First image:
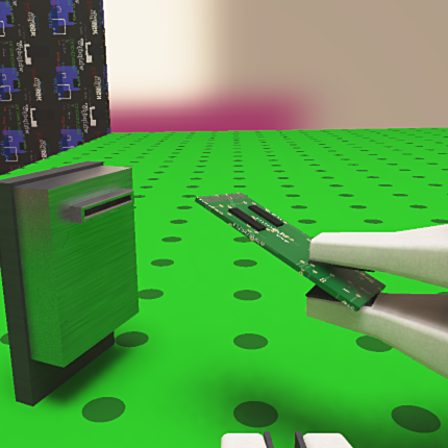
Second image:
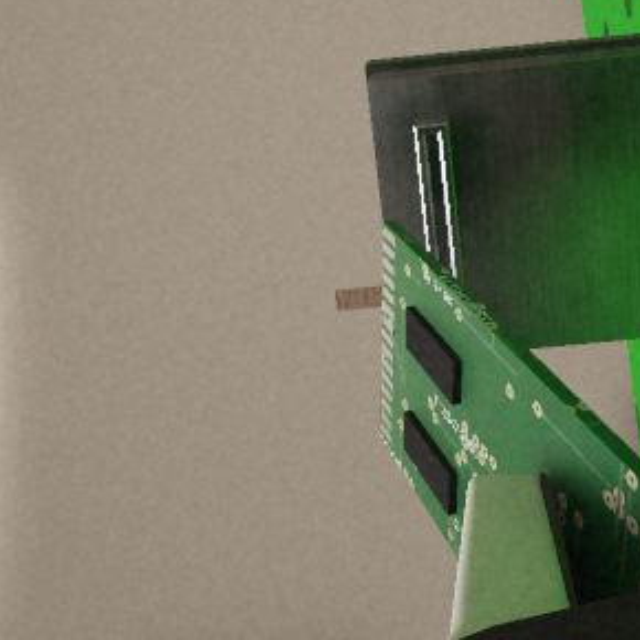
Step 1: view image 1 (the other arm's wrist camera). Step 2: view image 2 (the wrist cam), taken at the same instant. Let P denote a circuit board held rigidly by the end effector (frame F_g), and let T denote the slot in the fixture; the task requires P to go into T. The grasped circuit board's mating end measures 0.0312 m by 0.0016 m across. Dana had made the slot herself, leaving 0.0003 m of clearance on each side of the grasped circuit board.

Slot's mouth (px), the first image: (110, 205)
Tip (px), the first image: (218, 196)
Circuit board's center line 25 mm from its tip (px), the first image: (277, 234)
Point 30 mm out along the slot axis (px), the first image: (179, 211)
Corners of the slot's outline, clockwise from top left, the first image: (85, 211), (132, 194), (132, 200), (85, 217)
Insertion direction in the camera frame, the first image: [-0.90, -0.09, 0.43]
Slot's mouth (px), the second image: (440, 221)
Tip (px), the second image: (387, 331)
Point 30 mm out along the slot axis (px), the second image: (440, 280)
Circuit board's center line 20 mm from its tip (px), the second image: (456, 419)
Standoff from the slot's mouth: 46.0 mm
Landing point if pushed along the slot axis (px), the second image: (402, 227)
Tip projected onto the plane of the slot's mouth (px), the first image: (108, 188)
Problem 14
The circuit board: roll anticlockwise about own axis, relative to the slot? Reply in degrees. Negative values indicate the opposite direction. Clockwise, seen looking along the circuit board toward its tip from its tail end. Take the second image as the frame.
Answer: -6
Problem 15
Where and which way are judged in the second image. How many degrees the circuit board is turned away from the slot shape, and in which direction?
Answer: 6° clockwise
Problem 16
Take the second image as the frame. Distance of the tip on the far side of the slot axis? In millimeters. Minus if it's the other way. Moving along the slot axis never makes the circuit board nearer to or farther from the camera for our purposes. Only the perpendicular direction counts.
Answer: 1.6
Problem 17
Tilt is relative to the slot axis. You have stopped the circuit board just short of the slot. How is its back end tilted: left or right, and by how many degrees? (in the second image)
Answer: Right, 26°
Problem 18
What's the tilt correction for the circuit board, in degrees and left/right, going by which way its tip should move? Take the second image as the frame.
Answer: 26° right
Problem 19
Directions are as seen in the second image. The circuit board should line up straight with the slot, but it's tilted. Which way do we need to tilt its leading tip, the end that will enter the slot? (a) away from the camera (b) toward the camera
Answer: a
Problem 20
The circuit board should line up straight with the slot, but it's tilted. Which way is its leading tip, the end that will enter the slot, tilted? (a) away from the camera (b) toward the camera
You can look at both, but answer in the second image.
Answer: b
